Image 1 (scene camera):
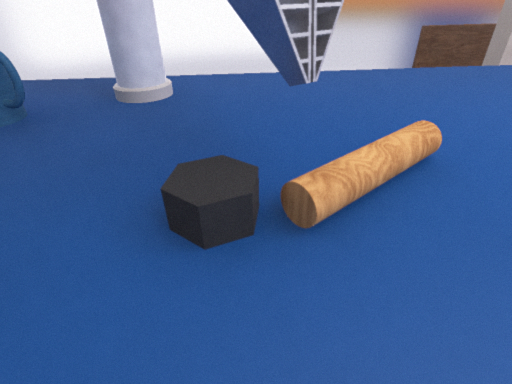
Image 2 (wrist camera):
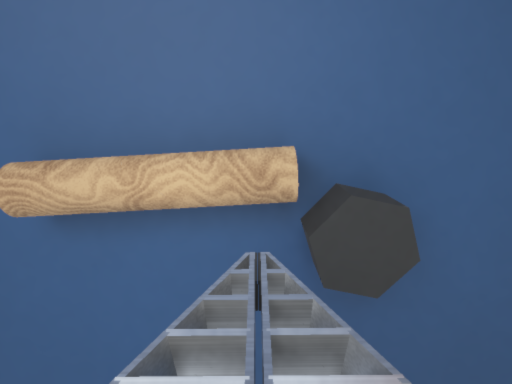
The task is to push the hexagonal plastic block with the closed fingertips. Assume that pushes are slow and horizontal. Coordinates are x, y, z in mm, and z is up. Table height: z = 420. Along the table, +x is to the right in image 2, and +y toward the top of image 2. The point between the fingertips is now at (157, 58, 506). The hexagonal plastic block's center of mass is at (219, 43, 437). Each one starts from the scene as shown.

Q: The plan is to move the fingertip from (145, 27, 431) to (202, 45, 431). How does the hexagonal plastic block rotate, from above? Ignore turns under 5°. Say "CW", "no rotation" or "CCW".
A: CW

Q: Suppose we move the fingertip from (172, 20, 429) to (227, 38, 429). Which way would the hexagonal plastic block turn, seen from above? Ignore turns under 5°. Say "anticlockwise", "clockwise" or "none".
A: anticlockwise

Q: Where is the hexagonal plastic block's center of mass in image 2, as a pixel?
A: (355, 238)

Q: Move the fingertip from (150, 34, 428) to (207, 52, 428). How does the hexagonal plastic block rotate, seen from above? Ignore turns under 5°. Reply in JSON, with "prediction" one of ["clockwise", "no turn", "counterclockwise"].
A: {"prediction": "clockwise"}

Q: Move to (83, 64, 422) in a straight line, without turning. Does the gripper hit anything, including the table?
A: Yes
